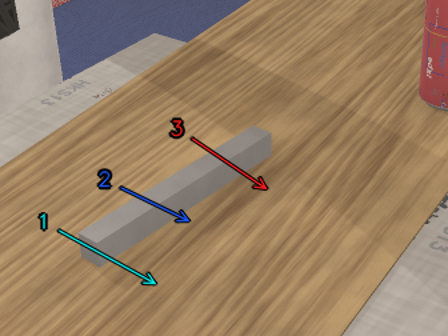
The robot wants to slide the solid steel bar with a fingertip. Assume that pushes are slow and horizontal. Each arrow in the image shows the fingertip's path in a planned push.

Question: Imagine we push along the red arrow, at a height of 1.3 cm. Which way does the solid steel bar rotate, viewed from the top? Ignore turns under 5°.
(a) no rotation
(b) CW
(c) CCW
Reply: b
